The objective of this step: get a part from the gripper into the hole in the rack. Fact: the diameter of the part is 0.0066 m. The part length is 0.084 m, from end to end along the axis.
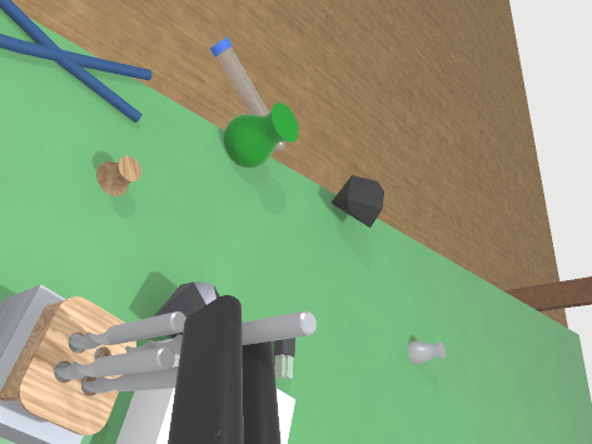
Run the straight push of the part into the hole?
Yes. It's lined up and straight, so push it straight in.

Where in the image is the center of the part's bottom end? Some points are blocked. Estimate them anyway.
(131, 352)

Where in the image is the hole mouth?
(103, 356)

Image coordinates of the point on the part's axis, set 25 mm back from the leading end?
(172, 345)

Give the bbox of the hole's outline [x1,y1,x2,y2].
[94, 346, 111, 366]

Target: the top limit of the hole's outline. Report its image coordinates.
(102, 346)

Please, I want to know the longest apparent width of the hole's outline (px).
20

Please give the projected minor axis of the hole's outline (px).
17

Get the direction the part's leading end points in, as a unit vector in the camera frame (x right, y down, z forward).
[-0.70, 0.22, 0.68]

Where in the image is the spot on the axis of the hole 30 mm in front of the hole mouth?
(147, 349)

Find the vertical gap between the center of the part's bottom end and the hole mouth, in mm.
20.7
